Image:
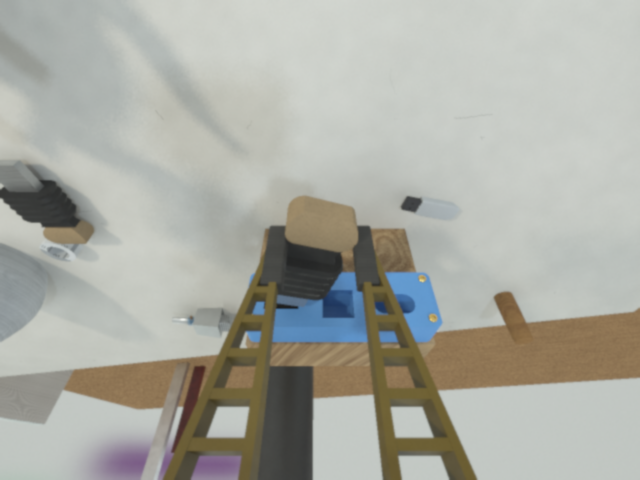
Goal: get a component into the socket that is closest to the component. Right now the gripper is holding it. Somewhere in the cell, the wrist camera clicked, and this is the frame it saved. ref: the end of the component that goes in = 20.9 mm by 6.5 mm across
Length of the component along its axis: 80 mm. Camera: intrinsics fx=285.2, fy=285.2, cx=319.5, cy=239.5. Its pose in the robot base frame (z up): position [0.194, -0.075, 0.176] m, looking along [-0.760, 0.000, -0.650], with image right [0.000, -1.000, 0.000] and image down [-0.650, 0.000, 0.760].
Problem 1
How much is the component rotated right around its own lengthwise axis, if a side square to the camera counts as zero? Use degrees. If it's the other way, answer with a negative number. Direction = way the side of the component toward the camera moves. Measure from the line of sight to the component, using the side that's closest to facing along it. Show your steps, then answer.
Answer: Across its tip, its midline runs from (271, 297) to (303, 302)
Square to the camera, that would run from (273, 293) to (302, 306)
So it's rolled about 18° right
=> 18
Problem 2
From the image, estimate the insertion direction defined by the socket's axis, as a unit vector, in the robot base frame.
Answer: [-1.00, 0.00, 0.00]
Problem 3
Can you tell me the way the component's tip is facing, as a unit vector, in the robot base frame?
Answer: [-0.95, 0.30, 0.01]
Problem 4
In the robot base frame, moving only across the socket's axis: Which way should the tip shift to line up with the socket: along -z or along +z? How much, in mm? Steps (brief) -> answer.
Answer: Move right ≈ -4.2 mm, along [0.00, -0.97, -0.25]
Move to the far side ≈ 2.5 mm, along [0.00, 0.25, -0.97]
z: -4.2 × -0.25 + 2.5 × -0.97 = -1.4 mm
=> 1.4 mm -z
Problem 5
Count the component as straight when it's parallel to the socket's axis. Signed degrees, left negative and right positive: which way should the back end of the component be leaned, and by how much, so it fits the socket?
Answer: -17°
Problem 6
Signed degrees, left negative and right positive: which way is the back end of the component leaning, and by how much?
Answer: +17°
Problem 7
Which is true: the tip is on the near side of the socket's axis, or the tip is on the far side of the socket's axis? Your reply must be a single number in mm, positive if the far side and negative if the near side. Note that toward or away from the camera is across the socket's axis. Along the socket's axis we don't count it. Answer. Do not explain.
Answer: -2.5
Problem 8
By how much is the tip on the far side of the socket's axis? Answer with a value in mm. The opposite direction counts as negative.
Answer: -2.5
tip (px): (287, 300)
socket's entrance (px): (281, 303)
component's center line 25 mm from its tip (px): (297, 278)
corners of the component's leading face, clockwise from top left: (272, 293), (303, 298), (303, 307), (271, 302)
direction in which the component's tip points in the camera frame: [-0.30, 0.63, 0.72]
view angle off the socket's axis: 29°
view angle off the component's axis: 31°
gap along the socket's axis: 6.9 mm
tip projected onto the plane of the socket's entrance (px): (288, 305)
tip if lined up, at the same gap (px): (280, 298)
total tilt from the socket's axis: 17°
